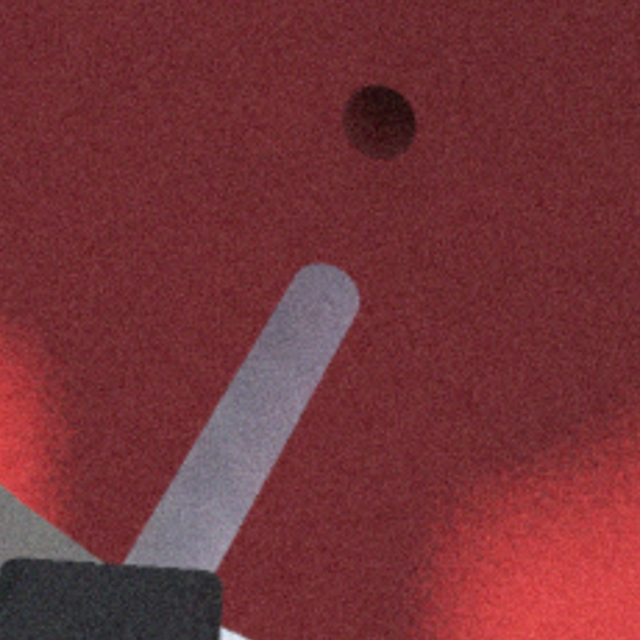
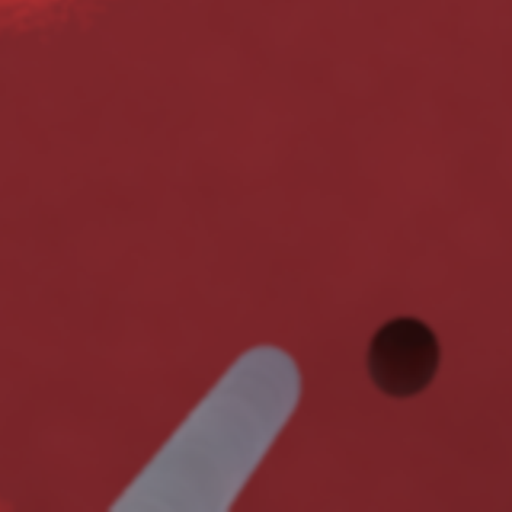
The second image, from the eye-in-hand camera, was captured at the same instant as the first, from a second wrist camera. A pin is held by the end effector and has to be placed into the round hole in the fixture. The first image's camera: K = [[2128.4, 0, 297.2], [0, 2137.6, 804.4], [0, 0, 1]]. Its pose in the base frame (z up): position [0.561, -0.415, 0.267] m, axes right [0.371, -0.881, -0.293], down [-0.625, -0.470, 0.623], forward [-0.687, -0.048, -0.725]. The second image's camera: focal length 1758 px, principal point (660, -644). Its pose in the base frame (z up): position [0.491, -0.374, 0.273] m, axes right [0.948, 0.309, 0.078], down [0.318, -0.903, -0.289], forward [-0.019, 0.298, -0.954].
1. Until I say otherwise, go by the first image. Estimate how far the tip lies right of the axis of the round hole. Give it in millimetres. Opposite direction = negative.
-1.1
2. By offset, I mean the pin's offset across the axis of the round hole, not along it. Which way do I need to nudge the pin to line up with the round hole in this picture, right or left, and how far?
Right, 1.1 mm
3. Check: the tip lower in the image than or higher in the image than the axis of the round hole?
lower
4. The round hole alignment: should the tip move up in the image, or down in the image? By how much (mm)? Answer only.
up, 8.3 mm
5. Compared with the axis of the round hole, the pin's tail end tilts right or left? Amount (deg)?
0 degrees
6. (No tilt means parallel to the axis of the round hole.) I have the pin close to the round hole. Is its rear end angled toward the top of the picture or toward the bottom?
Bottom
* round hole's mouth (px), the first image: (379, 122)
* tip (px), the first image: (325, 296)
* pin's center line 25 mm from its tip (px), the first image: (198, 517)
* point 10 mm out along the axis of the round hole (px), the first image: (336, 185)
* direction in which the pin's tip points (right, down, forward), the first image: [0.30, -0.67, 0.68]
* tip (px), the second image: (263, 387)
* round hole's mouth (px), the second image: (403, 357)
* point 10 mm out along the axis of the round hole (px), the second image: (393, 397)
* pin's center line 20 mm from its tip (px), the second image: (186, 488)
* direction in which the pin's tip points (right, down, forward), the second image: [-0.01, 0.29, 0.96]
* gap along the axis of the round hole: 8.7 mm
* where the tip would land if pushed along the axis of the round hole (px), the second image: (280, 353)
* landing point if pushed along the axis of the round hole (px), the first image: (361, 238)
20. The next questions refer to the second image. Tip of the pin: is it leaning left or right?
Right.
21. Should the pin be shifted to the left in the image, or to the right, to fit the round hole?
It should be shifted to the right.
